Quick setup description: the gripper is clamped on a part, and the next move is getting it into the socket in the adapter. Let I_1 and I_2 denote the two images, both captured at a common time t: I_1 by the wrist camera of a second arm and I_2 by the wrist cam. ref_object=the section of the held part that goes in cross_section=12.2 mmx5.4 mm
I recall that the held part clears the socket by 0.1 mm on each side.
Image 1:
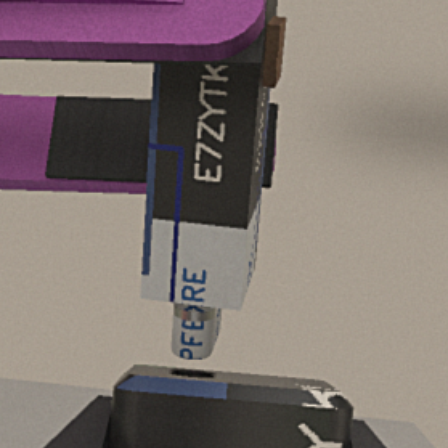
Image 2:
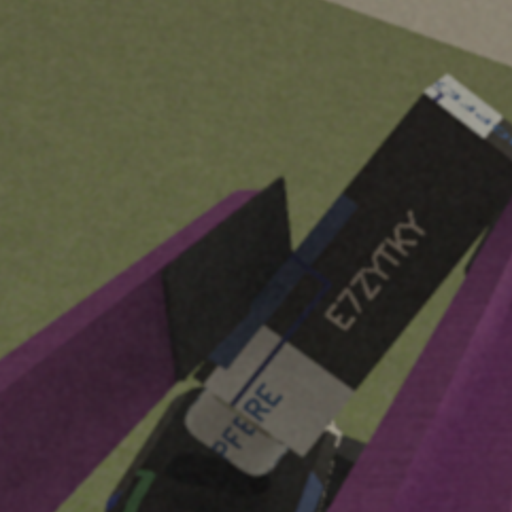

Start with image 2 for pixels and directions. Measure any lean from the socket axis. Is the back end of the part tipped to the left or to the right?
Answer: right
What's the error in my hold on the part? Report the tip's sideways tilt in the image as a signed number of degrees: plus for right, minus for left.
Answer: -21°
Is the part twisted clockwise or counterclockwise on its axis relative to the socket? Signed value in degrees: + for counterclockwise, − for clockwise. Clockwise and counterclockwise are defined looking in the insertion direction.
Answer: -8
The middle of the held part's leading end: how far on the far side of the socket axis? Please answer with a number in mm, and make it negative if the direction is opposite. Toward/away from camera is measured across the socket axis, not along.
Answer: 0
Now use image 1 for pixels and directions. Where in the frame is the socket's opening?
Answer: (192, 373)
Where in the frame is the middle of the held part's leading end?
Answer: (195, 341)
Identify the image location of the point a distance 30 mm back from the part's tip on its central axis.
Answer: (212, 110)
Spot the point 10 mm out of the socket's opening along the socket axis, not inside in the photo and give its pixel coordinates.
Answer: (199, 296)
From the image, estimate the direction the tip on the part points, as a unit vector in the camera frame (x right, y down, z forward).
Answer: [-0.06, 0.90, 0.43]
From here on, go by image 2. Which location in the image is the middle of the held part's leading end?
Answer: (227, 443)
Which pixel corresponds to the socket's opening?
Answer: (219, 473)
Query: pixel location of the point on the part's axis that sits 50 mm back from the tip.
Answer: (480, 130)
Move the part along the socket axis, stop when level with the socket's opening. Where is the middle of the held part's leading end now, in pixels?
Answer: (219, 473)
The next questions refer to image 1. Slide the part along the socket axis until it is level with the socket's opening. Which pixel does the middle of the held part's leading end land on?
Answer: (193, 373)
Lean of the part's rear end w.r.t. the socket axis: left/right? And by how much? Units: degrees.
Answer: Left, 1°
